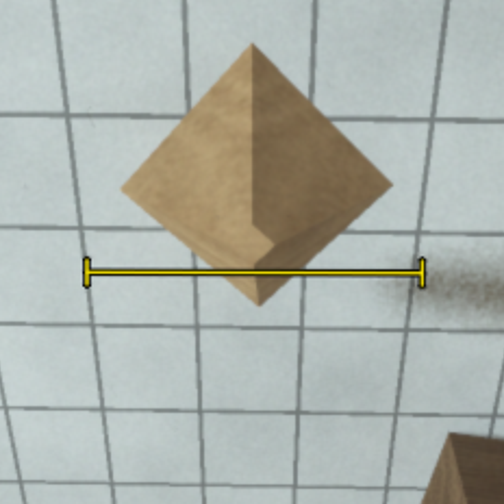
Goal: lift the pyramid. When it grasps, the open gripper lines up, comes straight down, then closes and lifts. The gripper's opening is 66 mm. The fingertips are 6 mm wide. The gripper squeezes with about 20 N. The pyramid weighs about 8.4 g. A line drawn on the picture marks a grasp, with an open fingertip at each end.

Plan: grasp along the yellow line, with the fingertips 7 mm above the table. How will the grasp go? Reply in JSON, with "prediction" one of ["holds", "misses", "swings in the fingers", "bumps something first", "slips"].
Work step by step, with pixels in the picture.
Open fingertips: (86, 272) and (422, 273)
Way in: clear.
The fingers overlap it by 9 mm from their tips.
They meet a corner or a slope.
That's too steep for friction to hold.
Answer: {"prediction": "slips"}
